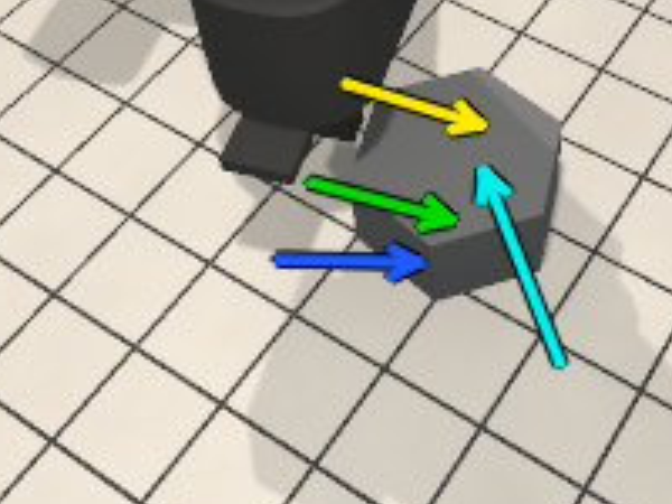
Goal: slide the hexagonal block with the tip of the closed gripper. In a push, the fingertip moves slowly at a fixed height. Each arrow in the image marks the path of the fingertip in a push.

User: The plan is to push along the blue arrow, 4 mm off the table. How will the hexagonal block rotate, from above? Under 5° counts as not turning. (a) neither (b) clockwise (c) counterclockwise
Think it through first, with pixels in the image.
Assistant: The push goes from [278, 259] to [418, 262].
In the image, it goes mostly right.
The center of mass is at [458, 181]. Projected to the push's height, it's at [459, 202].
The push's line passes below the center of mass.
Pushing right, below the center of mass, turns it counterclockwise.
Answer: c
